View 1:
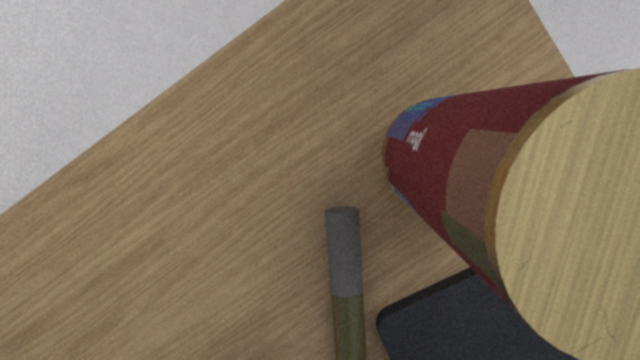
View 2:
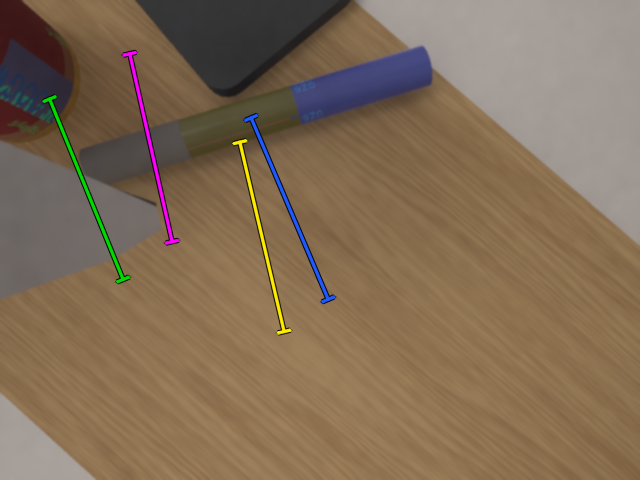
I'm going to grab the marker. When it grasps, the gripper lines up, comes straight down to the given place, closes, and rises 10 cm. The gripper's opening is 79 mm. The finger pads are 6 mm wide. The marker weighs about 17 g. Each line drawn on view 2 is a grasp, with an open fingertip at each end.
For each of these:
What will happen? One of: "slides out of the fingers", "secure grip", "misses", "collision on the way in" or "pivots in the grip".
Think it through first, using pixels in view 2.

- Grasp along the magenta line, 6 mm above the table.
Open fingertips: [129, 53] and [172, 241]
Way in: clear.
The fingers overlap it by 11 mm from their tips.
Width at the pads: 15 mm
Once gripped, the pads press on it head-on.
Weight: about 17 g
Center of mass: [257, 117], 45 mm horizontally from the middle of where it's gripped
The pads can hold that.
Answer: secure grip
